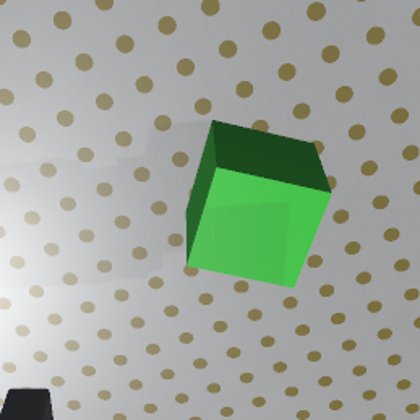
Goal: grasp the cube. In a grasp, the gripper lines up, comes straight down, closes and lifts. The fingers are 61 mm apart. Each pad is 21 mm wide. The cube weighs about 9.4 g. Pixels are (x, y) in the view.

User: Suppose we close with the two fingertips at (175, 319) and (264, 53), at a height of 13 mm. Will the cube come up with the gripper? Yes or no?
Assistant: Yes
